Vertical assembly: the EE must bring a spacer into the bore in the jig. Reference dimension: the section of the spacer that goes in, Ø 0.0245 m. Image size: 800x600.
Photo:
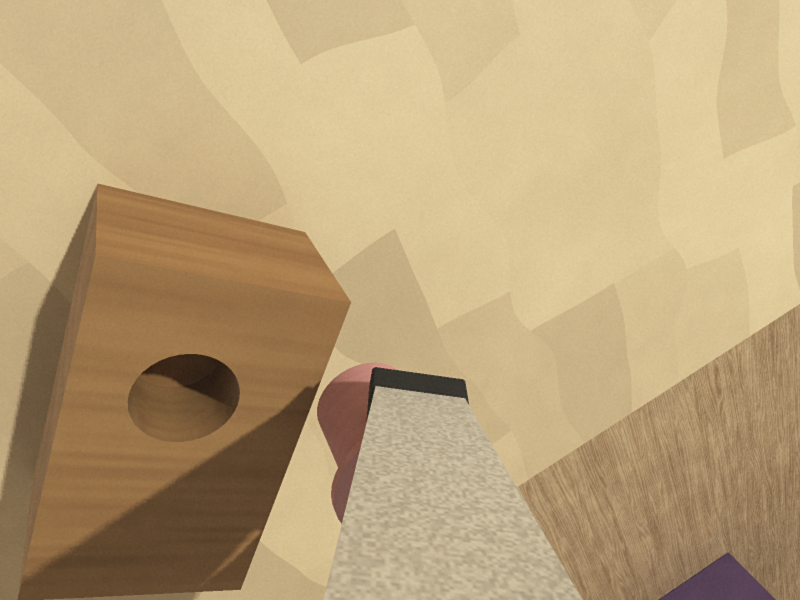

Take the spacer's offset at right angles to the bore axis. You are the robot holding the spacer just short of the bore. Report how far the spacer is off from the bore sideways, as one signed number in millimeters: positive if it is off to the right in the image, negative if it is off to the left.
+40 mm
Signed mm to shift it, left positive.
40 mm
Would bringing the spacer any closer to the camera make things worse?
No
